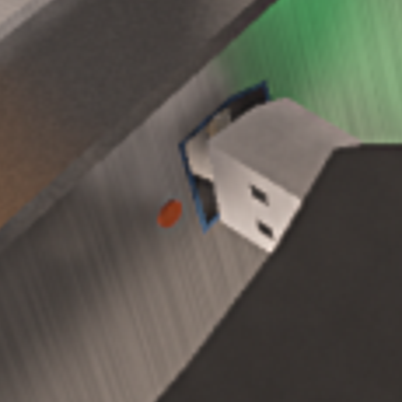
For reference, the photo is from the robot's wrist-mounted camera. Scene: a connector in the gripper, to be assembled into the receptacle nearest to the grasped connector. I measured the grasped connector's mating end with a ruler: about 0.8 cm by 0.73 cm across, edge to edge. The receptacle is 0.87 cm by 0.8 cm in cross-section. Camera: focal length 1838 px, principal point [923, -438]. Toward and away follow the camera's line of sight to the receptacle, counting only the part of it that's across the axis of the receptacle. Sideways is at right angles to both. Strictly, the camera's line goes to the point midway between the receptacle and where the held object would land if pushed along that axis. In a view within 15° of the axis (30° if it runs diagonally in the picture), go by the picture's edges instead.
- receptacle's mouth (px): [233, 149]
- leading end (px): [250, 151]
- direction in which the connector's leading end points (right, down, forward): [-0.84, -0.26, 0.47]
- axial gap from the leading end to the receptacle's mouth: 2 mm
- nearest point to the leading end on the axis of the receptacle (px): [252, 157]
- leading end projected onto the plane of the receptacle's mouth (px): [231, 143]
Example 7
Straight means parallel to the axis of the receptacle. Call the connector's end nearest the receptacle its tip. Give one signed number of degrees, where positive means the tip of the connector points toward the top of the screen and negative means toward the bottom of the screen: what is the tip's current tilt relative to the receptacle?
6
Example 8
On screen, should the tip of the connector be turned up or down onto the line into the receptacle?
down
